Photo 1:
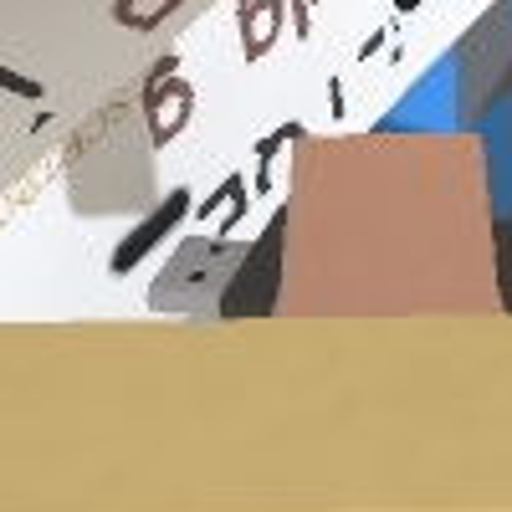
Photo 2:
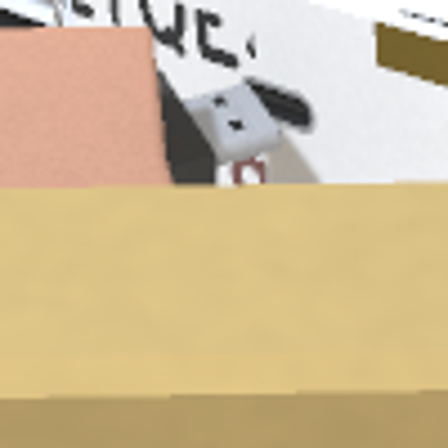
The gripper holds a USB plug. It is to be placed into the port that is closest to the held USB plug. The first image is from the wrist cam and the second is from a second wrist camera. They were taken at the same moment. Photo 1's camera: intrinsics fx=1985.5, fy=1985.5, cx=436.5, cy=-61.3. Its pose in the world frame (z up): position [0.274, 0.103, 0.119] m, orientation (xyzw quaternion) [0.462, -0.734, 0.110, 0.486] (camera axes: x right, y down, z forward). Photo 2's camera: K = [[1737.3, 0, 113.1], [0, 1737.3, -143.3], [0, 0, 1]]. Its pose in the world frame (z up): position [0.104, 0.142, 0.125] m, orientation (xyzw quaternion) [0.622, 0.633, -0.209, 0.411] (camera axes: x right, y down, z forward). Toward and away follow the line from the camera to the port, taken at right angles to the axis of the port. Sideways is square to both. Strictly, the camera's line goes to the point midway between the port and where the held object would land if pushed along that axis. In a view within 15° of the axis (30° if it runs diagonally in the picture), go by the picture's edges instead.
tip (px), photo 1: (168, 272)
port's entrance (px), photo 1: (151, 230)
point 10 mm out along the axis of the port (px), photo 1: (251, 279)
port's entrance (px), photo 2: (276, 104)
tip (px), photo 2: (264, 115)
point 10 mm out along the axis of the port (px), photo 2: (190, 143)
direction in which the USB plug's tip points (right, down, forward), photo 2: [0.94, -0.22, 0.26]
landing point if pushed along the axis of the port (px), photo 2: (293, 102)
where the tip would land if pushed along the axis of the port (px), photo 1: (134, 255)
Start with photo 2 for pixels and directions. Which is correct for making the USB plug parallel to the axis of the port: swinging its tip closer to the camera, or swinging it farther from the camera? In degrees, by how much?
19° farther
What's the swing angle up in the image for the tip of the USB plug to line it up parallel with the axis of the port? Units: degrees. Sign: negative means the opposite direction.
8
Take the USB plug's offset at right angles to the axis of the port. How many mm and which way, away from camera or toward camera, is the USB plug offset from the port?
2.3 mm toward the camera.
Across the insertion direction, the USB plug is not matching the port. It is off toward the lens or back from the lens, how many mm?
Toward the lens, 2.3 mm.
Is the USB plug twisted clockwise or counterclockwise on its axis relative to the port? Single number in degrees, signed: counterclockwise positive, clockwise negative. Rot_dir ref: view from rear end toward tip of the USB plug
-13
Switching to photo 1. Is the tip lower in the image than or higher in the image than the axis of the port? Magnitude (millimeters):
2.3 mm lower
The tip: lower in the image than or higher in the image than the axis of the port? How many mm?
2.3 mm lower
